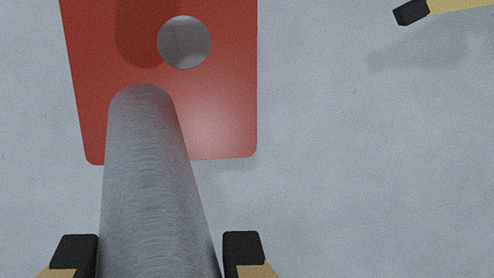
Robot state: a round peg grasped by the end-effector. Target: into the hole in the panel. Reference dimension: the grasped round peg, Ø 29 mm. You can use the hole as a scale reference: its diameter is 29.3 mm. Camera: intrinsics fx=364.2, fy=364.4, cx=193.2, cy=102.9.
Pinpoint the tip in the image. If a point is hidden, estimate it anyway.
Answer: (142, 111)

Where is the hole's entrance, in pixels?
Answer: (183, 43)

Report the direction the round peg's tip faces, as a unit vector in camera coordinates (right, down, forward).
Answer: [-0.17, -0.44, 0.88]

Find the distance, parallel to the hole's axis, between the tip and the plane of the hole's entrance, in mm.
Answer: Can't tell exactly from nearly end-on: roughly 40 to 61 mm. A side view would settle it.

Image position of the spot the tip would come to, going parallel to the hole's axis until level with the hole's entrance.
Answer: (151, 82)

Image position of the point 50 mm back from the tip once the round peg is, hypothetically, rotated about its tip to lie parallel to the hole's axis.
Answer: (123, 168)

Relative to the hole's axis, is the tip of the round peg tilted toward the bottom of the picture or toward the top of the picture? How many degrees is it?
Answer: Up, 7 deg

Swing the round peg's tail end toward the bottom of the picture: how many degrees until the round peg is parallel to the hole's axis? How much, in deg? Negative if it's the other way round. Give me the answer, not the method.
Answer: -7

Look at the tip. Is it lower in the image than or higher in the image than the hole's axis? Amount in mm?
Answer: Lower, 21.9 mm

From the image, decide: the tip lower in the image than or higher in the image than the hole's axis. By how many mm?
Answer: Lower, 21.9 mm

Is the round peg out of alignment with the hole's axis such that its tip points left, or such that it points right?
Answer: Left
